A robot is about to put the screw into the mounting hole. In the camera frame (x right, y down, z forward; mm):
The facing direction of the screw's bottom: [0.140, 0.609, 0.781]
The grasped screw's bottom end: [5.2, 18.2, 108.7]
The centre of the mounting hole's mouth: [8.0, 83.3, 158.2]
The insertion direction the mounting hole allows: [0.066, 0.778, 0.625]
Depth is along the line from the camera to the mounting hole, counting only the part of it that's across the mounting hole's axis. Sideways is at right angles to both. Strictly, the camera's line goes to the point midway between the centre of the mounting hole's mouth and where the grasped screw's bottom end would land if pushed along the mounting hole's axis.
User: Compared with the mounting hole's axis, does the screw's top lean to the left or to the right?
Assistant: left
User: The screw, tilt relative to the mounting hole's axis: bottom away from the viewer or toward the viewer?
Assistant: away
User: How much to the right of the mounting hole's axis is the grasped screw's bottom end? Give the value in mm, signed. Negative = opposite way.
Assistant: 2.7
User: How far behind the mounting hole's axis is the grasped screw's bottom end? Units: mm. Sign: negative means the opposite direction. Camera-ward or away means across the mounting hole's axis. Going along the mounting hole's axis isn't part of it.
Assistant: 2.1
